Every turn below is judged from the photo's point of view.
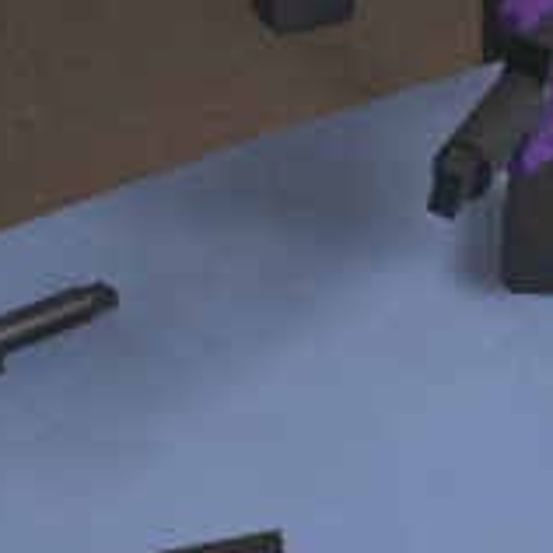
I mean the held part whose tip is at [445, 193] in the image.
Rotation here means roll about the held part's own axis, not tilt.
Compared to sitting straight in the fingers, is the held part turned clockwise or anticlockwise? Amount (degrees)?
clockwise, 18°
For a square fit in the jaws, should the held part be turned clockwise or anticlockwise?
anticlockwise
